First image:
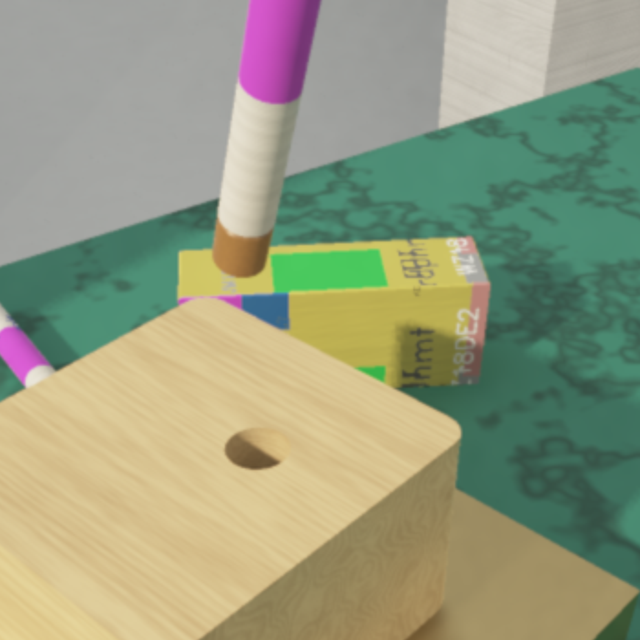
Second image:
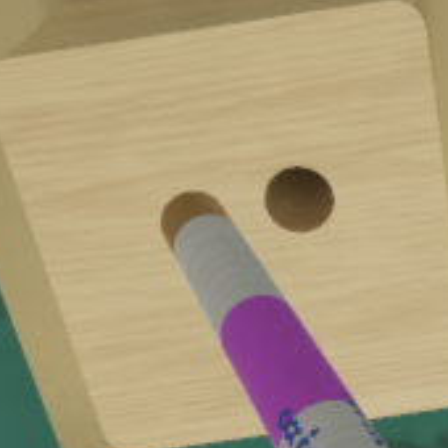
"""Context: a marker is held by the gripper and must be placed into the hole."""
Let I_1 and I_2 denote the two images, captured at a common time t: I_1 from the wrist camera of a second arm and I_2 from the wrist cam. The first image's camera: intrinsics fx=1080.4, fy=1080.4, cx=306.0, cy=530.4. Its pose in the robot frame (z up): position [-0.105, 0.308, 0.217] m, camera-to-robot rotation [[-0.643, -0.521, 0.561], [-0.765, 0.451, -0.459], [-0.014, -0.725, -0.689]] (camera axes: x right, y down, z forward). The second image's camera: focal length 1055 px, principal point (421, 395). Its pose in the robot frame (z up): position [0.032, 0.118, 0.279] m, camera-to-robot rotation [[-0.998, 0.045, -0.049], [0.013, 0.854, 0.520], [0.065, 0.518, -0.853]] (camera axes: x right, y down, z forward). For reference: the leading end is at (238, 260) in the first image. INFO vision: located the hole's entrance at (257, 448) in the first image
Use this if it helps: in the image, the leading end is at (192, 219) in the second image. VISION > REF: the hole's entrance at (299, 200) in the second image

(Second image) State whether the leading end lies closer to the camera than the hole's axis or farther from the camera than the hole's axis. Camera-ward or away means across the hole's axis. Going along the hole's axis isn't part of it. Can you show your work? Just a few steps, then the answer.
The second image: leading end at (192, 219), hole at (299, 200)
The first image: leading end at (238, 260), hole at (257, 448)
Let g be the gap along the axis, d the offset away from the second image's camera, and s the offset to the right in the second image
s ≈ -19.2 mm
In the second image it looks 5.6 mm out along the axis: 0.36 g + 0.93 d + 0.11 s = 5.6
In the first image it looks 39.7 mm out along the axis: 0.78 g - 0.22 d - 0.59 s = 39.7
Solving: g = 34.9 mm, d = -5.2 mm
Final answer: closer

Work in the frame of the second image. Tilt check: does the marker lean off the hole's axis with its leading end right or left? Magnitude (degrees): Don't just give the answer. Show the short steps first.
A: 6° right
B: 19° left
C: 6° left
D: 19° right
Leading end at (192, 219)
50 mm back along its center line: (270, 349)
If it were straight, that would be at (147, 357)
The difference has a component of 118.4 px right
At about 7.37 px/mm, that's 118.4 / 7.37 = 16.1 mm
Its back end leans asin(16.1 / 50) = 19° that way, so its leading end points left
Final answer: B
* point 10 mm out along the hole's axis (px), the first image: (255, 412)
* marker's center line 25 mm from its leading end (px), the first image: (255, 168)
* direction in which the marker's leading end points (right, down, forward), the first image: [-0.18, 0.50, 0.84]
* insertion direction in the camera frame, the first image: [0.01, 0.72, 0.69]
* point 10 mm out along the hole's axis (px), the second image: (297, 217)
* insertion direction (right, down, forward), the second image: [-0.06, -0.52, 0.85]
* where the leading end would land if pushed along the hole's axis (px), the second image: (212, 155)
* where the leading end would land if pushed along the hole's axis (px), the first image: (247, 395)
